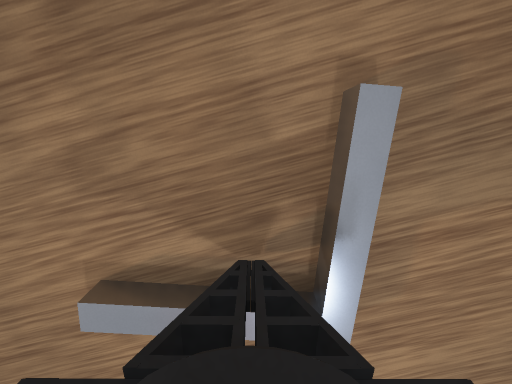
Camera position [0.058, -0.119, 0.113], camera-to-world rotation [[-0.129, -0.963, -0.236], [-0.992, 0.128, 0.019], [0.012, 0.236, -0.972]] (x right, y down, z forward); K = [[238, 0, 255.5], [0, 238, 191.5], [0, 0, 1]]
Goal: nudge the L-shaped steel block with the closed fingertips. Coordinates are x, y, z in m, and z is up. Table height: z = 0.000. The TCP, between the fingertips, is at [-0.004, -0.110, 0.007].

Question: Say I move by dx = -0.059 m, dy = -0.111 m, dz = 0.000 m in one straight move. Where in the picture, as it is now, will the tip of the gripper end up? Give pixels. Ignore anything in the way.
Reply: [468, 337]

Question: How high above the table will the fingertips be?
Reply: 0.007 m

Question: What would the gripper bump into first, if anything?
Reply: The L-shaped steel block

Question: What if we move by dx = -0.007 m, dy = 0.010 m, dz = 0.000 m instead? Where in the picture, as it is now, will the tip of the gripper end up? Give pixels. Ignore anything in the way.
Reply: [233, 280]
